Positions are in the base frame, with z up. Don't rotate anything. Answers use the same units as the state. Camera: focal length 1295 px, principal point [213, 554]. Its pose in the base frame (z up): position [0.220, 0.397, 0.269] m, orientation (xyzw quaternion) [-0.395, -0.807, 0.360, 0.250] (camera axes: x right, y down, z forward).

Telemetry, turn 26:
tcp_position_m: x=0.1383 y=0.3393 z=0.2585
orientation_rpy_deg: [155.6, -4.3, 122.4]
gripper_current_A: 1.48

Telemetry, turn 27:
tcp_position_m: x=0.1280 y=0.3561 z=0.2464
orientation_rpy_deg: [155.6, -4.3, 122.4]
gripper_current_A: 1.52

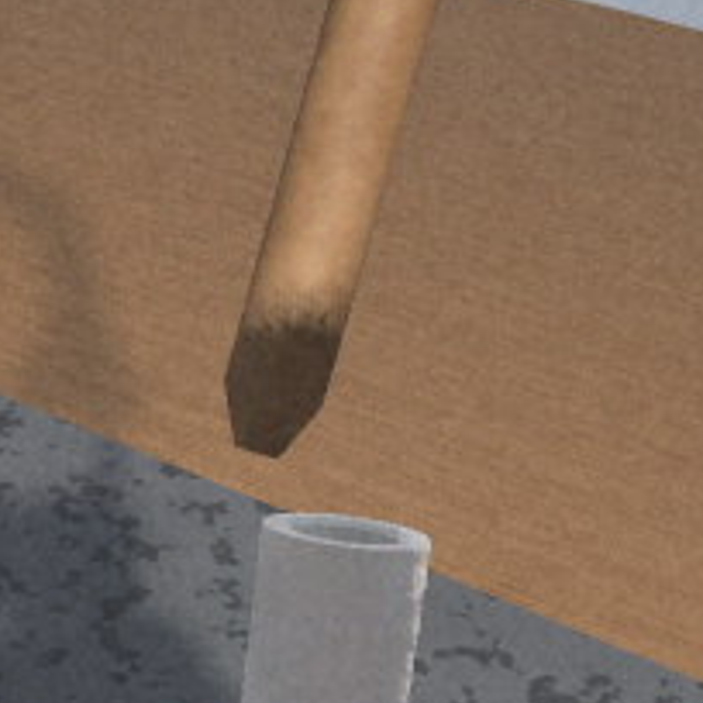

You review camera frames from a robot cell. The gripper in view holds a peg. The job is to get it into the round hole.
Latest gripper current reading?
1.52 A
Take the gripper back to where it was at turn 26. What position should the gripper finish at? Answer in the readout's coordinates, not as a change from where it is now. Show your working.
Now at x=0.1280 y=0.3561 z=0.2464
Move by x=0.0103 y=-0.0168 z=0.0121
x: 0.1280 + 0.0103 = 0.1383
y: 0.3561 - 0.0168 = 0.3393
z: 0.2464 + 0.0121 = 0.2585
Answer: x=0.1383 y=0.3393 z=0.2585
